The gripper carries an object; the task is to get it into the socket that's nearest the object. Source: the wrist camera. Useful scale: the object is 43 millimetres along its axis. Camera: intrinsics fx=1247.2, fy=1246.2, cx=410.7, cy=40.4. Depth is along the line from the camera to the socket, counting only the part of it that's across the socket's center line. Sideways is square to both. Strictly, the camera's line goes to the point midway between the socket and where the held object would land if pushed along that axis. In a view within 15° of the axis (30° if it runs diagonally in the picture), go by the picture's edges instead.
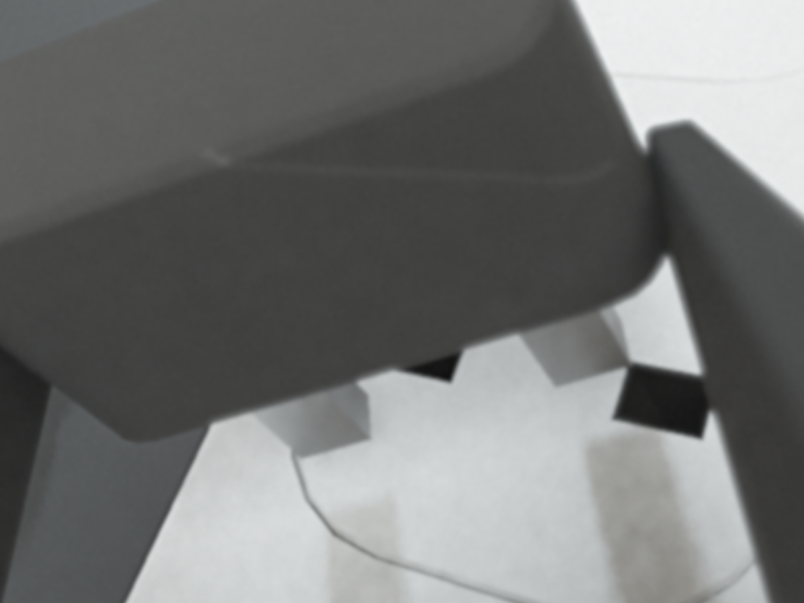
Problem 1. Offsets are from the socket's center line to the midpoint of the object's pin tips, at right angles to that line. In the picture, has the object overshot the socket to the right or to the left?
It has overshot to the left.
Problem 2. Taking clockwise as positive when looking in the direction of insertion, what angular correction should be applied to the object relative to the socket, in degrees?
29°
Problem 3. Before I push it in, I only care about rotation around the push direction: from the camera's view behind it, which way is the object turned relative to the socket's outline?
Counterclockwise
